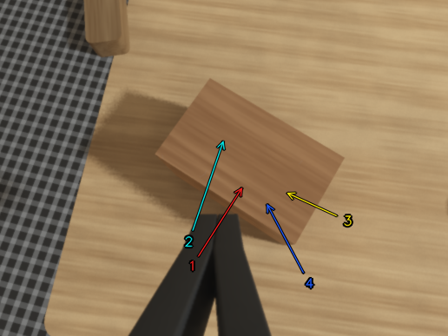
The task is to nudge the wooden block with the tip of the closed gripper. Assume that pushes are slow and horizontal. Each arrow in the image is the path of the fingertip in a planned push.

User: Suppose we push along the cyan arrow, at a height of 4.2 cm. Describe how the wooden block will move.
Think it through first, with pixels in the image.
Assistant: The push goes from (192, 230) to (223, 141).
In the image, it goes mostly up.
The center of mass is at (249, 167).
The push's line passes left of the center of mass.
Pushing up, left of the center of mass, turns it clockwise.
Answer: It slides, and turns clockwise by about 40° (seen from above).
